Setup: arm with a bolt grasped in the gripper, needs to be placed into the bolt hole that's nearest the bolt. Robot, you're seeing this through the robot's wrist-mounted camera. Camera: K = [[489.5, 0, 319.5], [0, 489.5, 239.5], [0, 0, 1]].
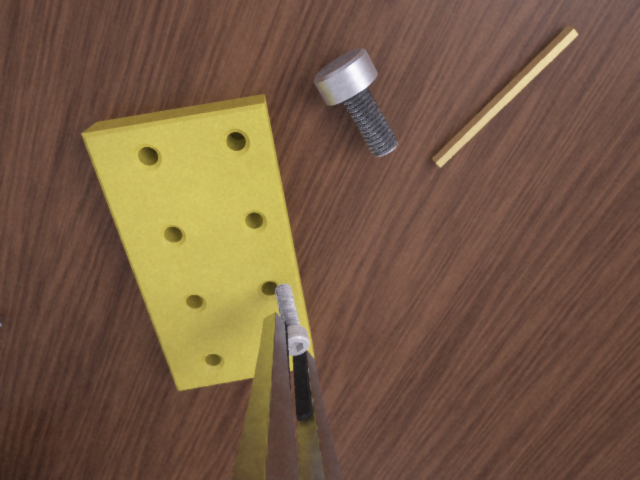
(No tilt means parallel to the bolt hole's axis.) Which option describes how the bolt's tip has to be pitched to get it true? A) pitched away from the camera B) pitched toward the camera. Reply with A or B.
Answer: A
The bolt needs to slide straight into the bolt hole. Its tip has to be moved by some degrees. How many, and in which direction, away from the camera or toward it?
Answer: 11 degrees, away from the camera.
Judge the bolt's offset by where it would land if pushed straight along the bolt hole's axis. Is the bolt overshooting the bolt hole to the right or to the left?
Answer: right
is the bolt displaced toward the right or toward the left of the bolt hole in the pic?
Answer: toward the right
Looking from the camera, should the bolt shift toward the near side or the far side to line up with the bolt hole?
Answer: Far side
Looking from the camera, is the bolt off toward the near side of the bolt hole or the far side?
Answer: Near side
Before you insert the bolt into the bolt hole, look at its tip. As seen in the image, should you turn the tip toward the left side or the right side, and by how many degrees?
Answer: The right side, 7 degrees
